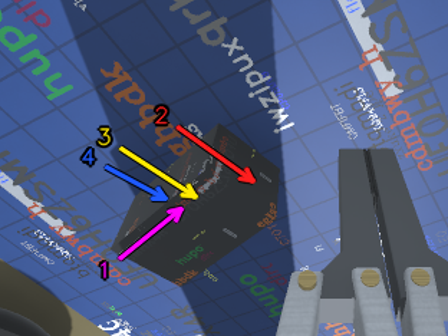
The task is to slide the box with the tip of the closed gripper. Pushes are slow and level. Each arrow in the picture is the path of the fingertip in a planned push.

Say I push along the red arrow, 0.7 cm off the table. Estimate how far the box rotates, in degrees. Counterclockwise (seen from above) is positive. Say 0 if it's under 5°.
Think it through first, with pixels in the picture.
The push goes from (178, 127) to (252, 180).
In the picture, it goes mostly right.
The center of mass is at (199, 207). Projected to the push's height, it's at (203, 191).
The push's line passes above the center of mass.
Pushing right, above the center of mass, turns it clockwise.
Answer: -49
